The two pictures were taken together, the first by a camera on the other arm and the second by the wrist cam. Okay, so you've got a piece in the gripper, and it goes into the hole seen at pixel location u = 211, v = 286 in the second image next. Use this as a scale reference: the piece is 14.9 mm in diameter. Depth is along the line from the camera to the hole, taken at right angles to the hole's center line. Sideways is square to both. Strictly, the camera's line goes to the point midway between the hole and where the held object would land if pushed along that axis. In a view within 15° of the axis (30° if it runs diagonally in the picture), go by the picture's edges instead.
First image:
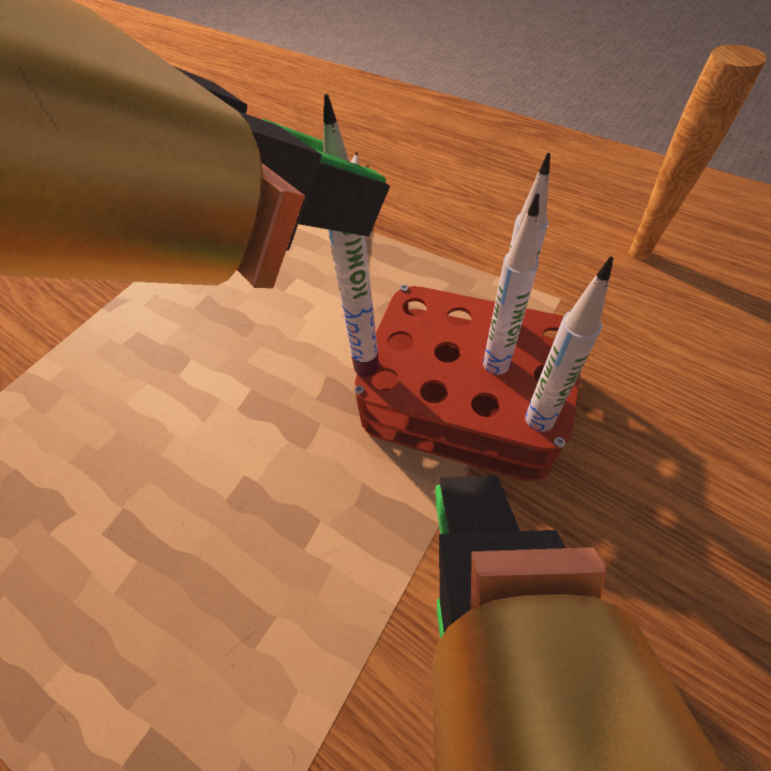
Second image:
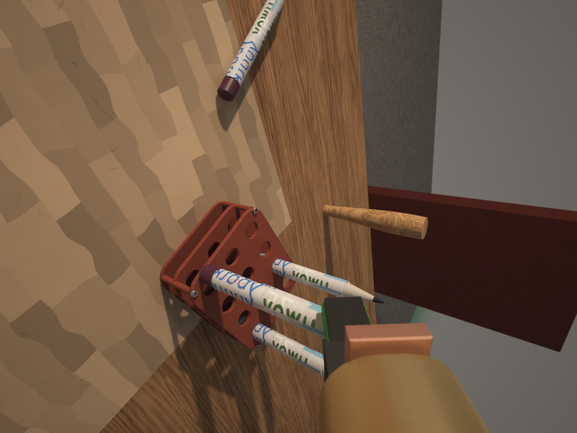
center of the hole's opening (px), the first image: [384, 378]
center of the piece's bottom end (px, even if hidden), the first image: [366, 366]
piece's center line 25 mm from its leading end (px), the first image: [362, 339]
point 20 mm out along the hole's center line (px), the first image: [382, 357]
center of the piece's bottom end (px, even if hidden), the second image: [206, 273]
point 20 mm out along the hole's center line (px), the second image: [229, 295]
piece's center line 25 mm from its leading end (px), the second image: [229, 283]
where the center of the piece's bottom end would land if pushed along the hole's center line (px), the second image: [206, 273]
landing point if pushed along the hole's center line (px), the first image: [366, 367]
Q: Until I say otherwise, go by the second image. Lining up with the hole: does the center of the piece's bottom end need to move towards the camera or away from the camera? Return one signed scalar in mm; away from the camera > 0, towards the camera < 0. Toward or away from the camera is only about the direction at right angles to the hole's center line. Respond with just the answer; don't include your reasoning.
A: 11
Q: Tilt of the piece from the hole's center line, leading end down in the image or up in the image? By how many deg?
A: 0 deg
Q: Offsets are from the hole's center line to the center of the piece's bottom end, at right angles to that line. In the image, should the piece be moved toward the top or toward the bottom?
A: Bottom
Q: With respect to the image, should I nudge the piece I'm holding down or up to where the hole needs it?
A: down
